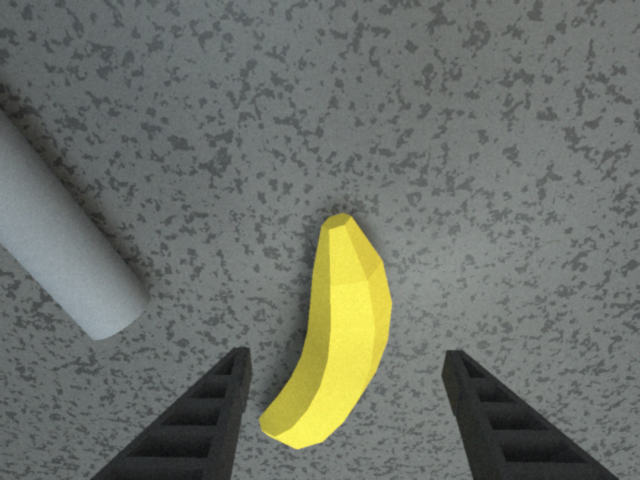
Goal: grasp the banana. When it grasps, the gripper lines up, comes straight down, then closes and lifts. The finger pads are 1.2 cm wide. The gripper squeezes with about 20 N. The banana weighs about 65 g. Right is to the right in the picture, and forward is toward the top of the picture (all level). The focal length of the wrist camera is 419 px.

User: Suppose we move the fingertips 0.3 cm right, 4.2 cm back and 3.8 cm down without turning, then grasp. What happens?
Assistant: It's held firmly, and lifts cleanly.

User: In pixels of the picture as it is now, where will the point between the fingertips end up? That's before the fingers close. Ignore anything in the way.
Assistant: [346, 366]

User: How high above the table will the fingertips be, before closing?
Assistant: 0.8 cm

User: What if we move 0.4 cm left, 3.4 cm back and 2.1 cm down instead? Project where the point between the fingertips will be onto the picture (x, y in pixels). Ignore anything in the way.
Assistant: [331, 383]

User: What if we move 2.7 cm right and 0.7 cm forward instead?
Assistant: [435, 346]

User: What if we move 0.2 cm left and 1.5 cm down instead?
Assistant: [340, 330]

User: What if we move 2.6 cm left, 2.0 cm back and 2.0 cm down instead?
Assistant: [275, 359]

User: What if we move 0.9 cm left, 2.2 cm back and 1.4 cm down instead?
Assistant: [319, 375]
